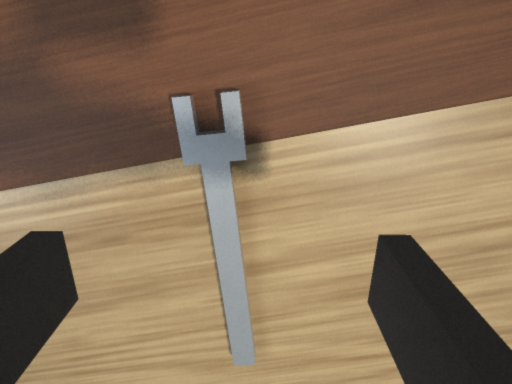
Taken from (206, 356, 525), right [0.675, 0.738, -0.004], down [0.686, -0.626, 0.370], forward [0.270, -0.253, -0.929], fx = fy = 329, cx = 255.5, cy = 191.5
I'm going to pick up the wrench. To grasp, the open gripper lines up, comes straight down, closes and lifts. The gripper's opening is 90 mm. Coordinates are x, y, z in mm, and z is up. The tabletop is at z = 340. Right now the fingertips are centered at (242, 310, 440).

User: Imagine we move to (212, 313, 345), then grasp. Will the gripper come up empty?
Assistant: No
